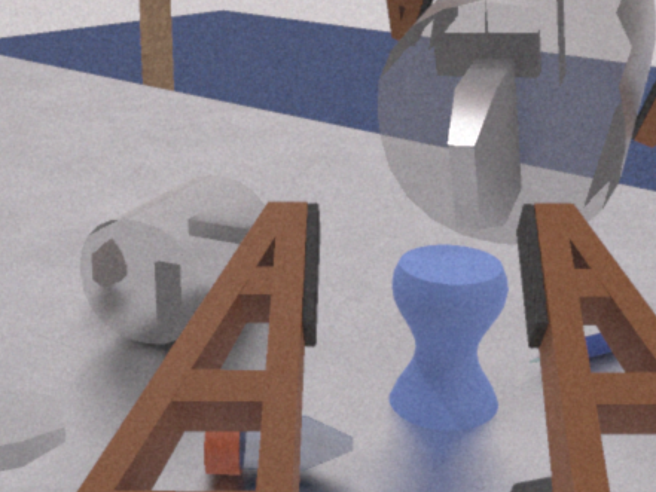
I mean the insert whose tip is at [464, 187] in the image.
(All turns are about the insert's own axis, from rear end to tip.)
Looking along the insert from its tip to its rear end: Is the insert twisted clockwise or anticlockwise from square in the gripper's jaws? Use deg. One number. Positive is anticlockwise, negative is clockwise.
24
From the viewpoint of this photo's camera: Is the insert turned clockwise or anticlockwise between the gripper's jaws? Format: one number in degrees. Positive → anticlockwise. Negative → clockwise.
24
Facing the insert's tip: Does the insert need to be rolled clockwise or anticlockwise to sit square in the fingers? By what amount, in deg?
24° clockwise
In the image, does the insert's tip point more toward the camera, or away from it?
Toward
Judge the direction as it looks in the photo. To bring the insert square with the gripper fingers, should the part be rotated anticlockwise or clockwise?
Clockwise
